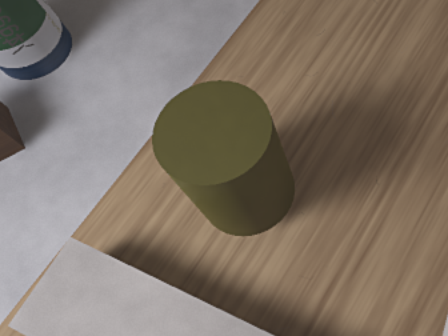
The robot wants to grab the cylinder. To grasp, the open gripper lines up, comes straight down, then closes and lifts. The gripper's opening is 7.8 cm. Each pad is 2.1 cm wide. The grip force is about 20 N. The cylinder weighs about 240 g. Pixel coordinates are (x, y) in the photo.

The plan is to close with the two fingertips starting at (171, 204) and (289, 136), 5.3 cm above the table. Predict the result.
It's held firmly, and lifts cleanly.
